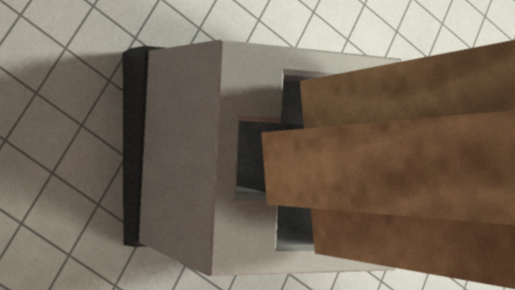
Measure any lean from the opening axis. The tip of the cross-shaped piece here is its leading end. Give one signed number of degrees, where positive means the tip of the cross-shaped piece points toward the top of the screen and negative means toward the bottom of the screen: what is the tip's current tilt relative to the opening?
-6

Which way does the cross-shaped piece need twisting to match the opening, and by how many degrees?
Clockwise, 4°

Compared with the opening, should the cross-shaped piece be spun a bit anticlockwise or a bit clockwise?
clockwise

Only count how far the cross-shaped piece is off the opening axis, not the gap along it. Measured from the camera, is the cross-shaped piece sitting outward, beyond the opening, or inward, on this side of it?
Outward

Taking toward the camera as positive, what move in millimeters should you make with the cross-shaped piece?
1.7 mm

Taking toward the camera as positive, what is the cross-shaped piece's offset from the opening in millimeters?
-1.7 mm
